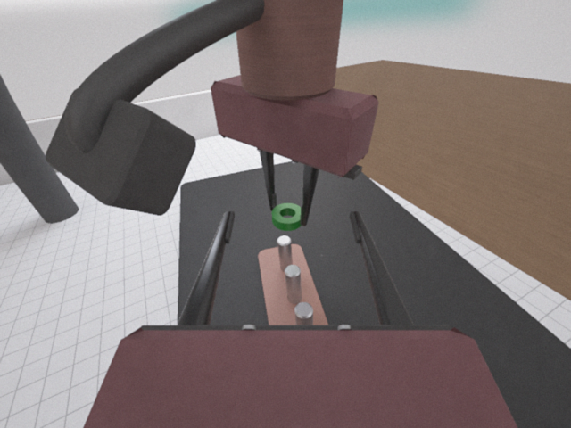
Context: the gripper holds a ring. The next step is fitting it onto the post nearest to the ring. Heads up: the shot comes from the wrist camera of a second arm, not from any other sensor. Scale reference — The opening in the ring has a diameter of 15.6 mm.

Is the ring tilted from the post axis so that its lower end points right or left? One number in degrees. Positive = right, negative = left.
-3.3
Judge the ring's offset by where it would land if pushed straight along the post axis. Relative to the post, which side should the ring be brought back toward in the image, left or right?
Left
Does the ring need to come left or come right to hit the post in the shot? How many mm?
Left, 5.6 mm
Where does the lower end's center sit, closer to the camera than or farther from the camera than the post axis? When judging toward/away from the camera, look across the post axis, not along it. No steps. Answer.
Closer
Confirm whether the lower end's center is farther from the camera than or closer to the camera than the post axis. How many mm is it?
Closer, 4.4 mm
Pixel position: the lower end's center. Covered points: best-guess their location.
[287, 220]
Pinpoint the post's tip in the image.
[283, 239]
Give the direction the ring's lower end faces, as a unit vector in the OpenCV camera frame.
[0.01, 0.77, 0.64]
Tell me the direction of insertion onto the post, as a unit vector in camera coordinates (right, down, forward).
[0.07, 0.79, 0.61]
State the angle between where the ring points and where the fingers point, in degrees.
0.0°
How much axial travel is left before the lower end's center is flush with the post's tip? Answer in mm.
29.6 mm
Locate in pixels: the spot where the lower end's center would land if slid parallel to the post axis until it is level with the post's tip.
[289, 242]
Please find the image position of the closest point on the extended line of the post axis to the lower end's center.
[281, 218]
